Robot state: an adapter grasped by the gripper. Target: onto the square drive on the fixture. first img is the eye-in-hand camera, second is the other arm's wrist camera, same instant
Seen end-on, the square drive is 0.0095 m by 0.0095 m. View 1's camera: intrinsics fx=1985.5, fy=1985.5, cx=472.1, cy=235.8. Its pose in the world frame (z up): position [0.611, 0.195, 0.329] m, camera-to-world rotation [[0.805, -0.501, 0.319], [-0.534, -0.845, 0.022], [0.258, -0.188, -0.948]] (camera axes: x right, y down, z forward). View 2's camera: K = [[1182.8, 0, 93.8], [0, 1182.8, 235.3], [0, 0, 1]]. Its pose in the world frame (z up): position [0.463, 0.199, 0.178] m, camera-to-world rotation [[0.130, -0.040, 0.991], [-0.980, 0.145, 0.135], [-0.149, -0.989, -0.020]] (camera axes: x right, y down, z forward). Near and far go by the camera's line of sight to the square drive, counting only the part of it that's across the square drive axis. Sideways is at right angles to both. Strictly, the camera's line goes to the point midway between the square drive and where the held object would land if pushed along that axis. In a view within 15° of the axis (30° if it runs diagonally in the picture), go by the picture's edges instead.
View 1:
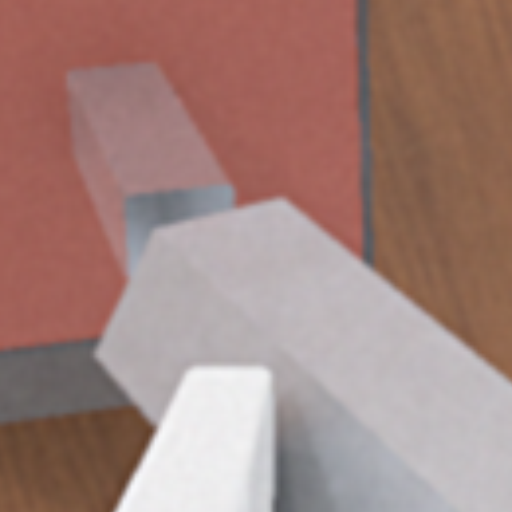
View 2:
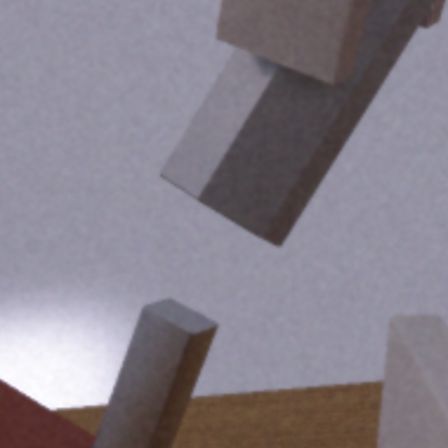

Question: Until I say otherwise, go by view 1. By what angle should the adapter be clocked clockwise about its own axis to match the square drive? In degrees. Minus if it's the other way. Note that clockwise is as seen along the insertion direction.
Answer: -29
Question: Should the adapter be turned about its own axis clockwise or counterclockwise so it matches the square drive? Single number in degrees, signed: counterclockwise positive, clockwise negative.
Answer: 29
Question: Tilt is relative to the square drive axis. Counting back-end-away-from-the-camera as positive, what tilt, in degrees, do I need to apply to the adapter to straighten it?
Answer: -11 degrees
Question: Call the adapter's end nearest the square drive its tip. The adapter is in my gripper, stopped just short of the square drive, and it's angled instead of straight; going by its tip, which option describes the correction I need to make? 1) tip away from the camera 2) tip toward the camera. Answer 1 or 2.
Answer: 1
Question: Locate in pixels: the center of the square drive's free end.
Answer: (182, 241)
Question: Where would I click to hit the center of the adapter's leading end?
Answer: (221, 318)
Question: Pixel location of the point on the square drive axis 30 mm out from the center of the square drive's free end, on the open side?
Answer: (254, 383)
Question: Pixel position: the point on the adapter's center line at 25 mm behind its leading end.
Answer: (383, 473)
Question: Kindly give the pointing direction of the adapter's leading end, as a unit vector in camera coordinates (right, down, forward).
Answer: [-0.54, -0.40, 0.74]
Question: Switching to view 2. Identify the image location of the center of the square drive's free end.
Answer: (181, 315)
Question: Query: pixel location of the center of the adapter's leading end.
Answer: (219, 211)
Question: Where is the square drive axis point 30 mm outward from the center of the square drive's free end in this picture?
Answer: (248, 134)
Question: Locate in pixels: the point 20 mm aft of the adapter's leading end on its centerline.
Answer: (290, 96)
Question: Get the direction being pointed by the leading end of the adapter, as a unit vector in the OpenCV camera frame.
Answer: [-0.52, 0.85, 0.10]
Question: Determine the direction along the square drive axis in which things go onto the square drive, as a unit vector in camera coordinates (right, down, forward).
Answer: [-0.31, 0.91, 0.29]
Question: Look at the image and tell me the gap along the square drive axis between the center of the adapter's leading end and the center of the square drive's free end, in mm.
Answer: 18 mm
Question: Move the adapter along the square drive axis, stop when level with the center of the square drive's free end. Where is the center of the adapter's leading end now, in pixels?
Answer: (181, 315)
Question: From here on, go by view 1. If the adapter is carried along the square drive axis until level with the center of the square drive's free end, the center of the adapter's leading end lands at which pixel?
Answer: (182, 240)
